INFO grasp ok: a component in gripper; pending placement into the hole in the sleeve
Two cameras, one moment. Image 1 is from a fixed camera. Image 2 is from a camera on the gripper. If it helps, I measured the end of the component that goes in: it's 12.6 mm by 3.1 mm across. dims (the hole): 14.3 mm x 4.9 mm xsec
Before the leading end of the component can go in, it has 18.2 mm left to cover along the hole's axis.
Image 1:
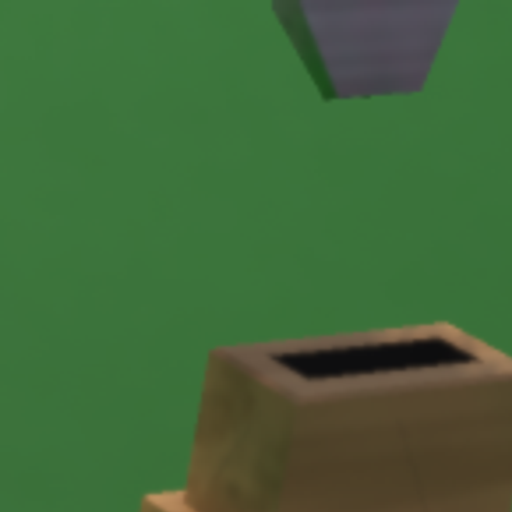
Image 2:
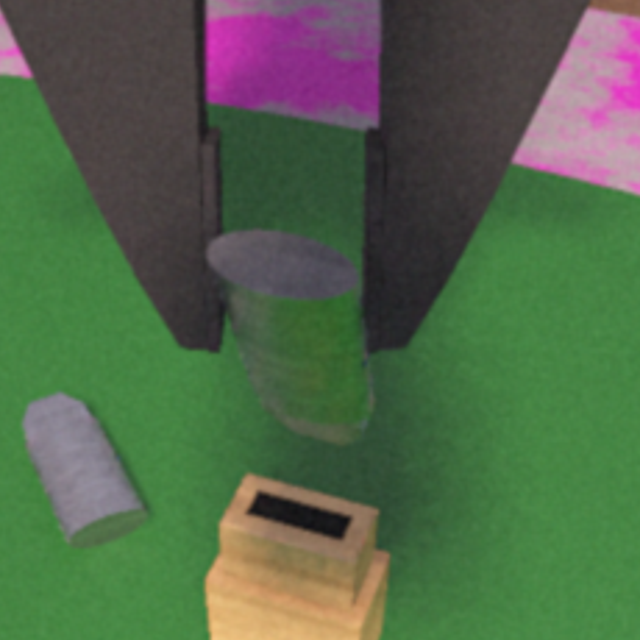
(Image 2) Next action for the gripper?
Swing the component's back end 7 degrees right and 20 degrees away from the camera, pivoting on its lower end. Move the component 3 mm left and 2 mm away from the camera. Then slide it straight in.
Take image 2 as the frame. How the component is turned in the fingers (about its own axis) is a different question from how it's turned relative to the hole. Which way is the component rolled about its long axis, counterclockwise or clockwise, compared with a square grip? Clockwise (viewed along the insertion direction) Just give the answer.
Clockwise
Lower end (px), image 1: [372, 95]
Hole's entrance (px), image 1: [375, 358]
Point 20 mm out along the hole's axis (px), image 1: [430, 71]
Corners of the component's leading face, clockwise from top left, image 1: [324, 100], [338, 98], [421, 91], [406, 93]
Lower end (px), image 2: [321, 433]
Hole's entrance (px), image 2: [299, 515]
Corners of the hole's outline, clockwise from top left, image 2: [257, 489], [353, 516], [342, 541], [244, 514]
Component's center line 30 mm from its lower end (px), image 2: [290, 304]
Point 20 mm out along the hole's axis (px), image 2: [300, 409]
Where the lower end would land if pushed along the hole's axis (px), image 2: [318, 528]
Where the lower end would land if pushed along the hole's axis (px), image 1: [324, 356]
